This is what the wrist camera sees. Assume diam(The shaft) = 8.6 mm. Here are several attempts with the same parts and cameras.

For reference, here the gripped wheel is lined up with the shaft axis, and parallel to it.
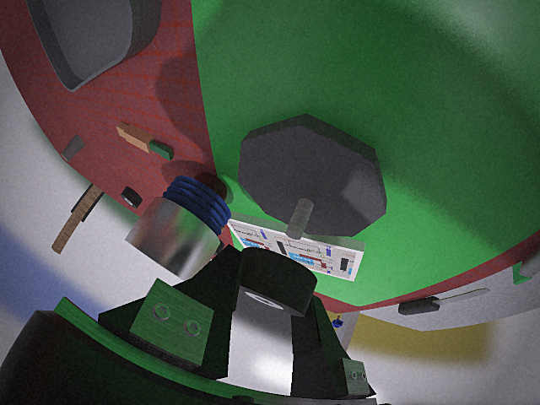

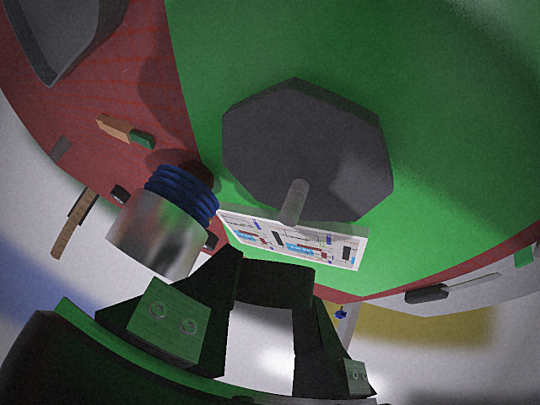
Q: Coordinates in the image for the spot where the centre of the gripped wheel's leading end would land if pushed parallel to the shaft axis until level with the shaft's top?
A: (285, 234)

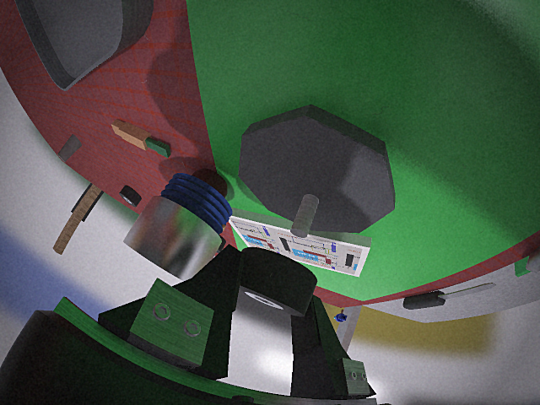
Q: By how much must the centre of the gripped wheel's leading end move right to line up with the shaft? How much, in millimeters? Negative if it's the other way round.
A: +2.5
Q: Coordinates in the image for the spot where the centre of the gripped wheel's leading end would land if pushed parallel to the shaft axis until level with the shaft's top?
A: (292, 235)

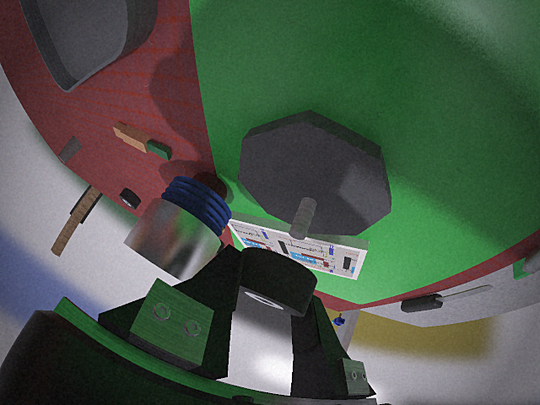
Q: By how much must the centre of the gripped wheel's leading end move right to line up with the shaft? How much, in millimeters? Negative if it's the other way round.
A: +2.0
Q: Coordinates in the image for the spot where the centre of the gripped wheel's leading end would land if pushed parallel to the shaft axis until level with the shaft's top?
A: (292, 236)

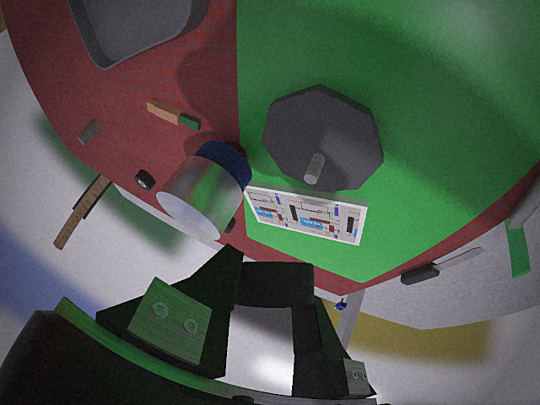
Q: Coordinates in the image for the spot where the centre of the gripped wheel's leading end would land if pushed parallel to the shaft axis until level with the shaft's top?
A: (311, 174)

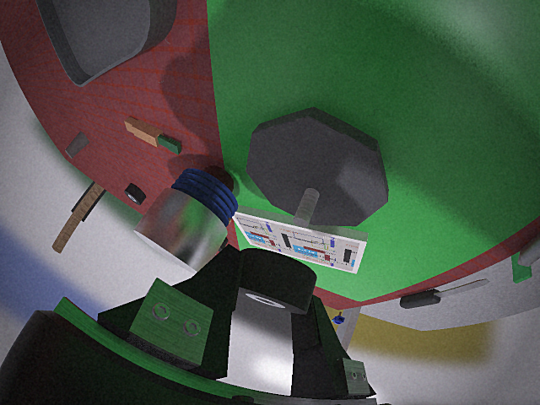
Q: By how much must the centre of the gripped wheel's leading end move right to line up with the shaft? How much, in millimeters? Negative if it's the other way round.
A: +1.8
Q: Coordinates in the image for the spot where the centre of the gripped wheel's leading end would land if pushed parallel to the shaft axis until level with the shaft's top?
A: (297, 220)
